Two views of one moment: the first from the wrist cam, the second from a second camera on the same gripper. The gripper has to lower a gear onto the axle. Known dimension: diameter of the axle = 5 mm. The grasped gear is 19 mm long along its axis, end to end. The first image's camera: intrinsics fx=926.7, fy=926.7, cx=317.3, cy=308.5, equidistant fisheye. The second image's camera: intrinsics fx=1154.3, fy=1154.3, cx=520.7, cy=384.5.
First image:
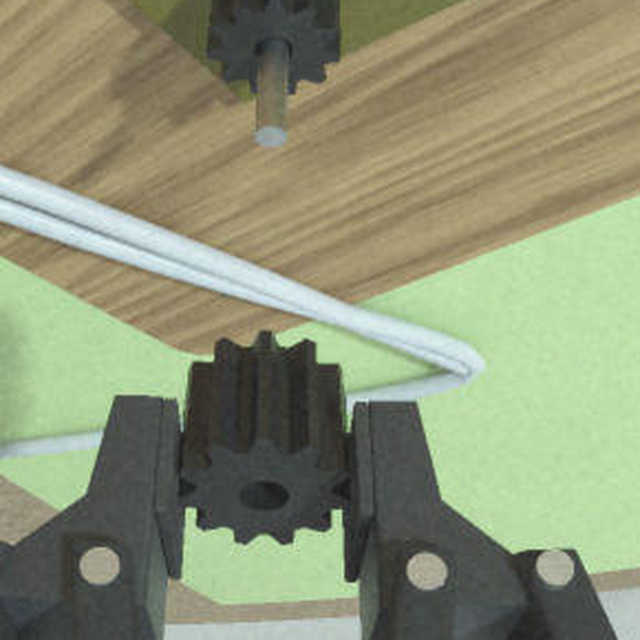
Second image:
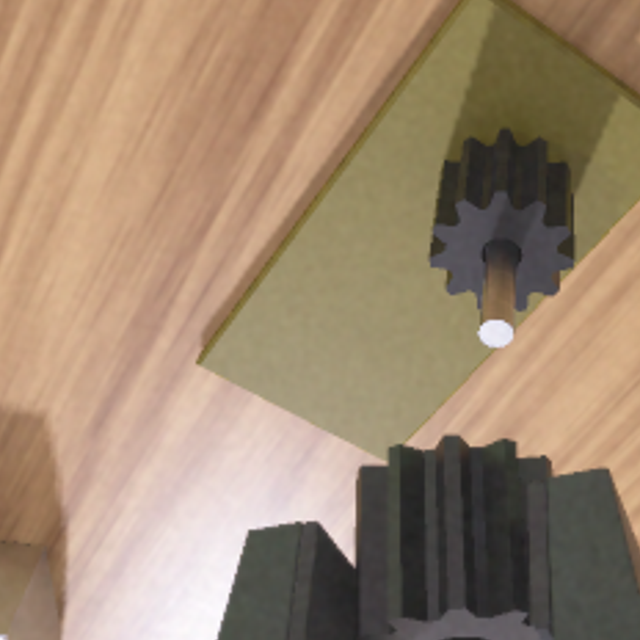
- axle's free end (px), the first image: [270, 137]
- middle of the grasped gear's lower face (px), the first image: [265, 389]
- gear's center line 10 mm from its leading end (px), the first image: [264, 442]
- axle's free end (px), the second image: [496, 333]
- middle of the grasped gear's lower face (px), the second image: [456, 482]
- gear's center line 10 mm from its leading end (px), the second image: [459, 564]
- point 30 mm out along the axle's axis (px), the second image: [486, 484]
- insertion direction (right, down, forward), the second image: [0.03, -0.66, 0.75]
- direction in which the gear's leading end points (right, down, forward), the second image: [-0.06, -0.86, 0.51]
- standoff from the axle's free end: 38.6 mm
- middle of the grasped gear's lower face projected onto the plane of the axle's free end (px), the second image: [475, 280]
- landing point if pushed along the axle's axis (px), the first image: [270, 175]
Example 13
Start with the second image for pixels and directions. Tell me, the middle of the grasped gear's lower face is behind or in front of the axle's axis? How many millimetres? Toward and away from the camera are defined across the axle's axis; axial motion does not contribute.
9.1 mm in front
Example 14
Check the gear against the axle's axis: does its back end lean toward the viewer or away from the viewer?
away
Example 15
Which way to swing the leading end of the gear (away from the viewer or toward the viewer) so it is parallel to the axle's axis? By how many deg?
18 degrees away
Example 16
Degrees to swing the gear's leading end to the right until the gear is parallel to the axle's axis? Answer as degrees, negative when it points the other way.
6
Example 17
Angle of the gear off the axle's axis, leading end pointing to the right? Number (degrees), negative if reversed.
-6
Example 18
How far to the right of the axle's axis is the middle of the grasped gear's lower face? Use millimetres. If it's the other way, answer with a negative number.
-3.6
